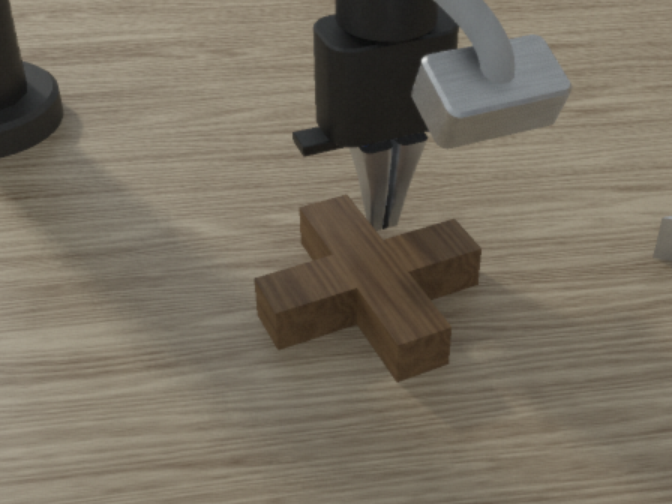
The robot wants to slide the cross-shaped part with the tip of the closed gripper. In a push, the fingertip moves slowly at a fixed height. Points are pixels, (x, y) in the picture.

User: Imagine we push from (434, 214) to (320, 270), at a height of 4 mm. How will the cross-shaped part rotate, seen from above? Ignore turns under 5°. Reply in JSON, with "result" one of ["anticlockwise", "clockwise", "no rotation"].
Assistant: {"result": "anticlockwise"}
